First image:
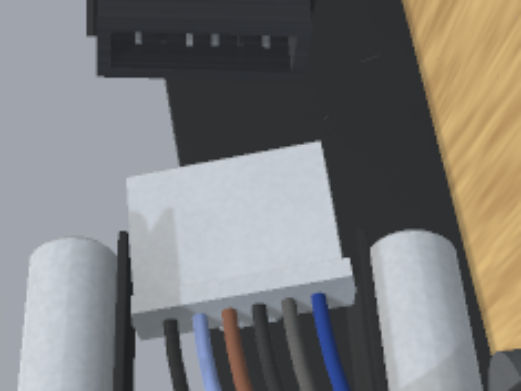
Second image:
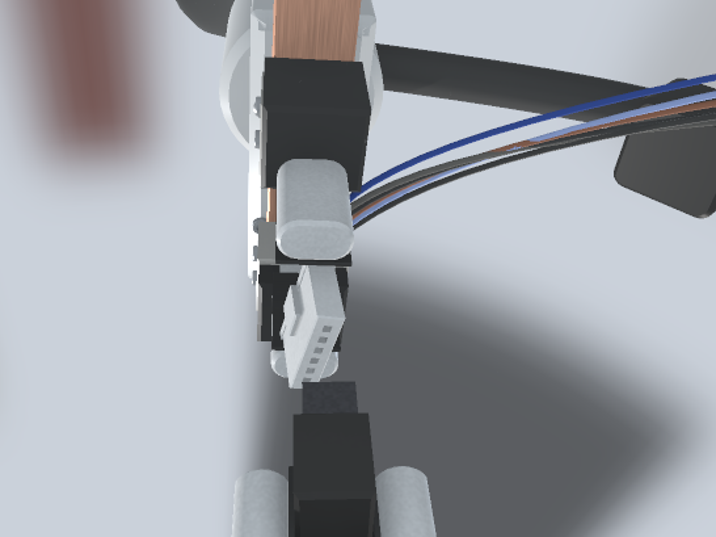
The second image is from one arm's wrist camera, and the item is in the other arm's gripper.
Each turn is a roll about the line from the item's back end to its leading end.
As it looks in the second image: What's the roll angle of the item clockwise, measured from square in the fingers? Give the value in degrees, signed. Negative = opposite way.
11

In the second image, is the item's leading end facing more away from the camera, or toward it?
Toward

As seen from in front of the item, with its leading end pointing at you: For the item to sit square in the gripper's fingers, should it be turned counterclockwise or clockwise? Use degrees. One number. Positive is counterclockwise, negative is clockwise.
11
